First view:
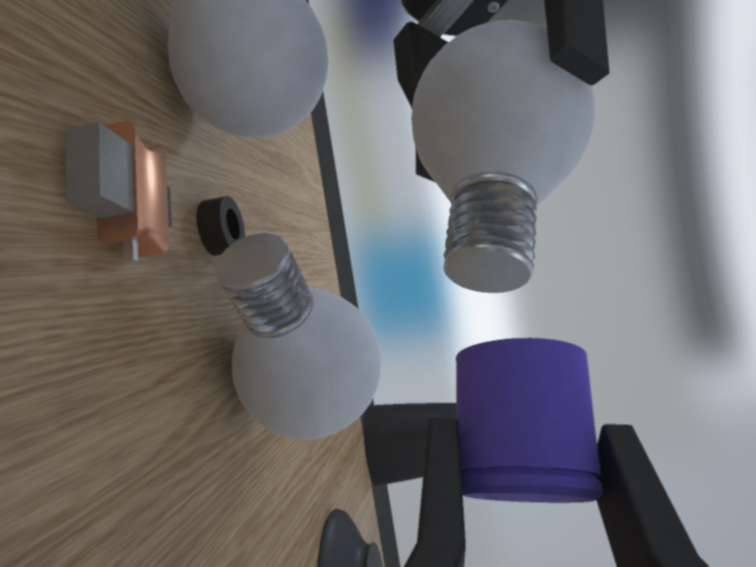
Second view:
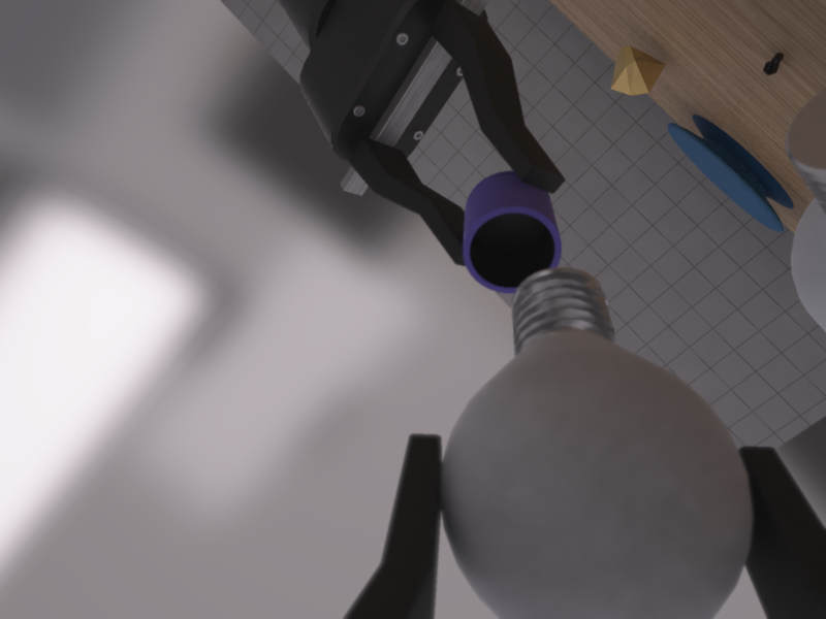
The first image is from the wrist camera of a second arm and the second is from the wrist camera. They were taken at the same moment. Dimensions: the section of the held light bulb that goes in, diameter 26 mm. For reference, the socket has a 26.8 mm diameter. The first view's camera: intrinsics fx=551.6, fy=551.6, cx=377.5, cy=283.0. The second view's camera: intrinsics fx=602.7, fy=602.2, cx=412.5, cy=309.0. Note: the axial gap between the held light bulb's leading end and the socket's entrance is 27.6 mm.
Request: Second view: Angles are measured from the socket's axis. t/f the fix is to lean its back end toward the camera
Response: true

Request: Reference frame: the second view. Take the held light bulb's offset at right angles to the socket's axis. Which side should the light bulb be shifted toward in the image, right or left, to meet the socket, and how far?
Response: Left, 11.0 mm

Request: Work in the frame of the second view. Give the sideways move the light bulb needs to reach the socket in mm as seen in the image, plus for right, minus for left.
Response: -11.0 mm

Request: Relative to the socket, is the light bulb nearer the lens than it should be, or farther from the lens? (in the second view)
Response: Farther

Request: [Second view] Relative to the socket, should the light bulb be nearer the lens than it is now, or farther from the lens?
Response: Nearer

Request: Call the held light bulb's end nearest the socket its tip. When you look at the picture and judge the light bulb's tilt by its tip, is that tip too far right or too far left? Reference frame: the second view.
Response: The tip is too far right.

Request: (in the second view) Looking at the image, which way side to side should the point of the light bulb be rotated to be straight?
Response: Left

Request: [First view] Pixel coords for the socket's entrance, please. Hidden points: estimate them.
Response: (519, 358)

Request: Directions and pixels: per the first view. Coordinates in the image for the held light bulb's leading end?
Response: (487, 273)

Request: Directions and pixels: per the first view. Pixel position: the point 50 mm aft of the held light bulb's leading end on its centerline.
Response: (498, 140)

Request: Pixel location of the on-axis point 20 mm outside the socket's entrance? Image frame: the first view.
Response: (515, 283)

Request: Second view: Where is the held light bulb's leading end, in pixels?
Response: (557, 301)

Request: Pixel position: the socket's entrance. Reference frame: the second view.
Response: (511, 251)

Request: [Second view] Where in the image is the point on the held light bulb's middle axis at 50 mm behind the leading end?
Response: (579, 451)

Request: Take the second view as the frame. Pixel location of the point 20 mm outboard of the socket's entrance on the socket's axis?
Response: (515, 284)

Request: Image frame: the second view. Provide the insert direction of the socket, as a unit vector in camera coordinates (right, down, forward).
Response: [0.09, -0.55, 0.83]

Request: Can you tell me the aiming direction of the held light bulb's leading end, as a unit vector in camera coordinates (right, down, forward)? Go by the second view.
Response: [0.09, -0.65, 0.75]

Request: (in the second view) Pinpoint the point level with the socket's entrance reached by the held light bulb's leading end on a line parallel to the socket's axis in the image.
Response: (548, 254)

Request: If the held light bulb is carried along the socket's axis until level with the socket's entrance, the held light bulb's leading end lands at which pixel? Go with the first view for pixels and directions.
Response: (490, 368)

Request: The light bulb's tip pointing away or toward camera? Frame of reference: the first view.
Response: toward

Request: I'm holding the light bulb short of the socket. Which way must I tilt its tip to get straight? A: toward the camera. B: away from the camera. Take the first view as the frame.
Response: B
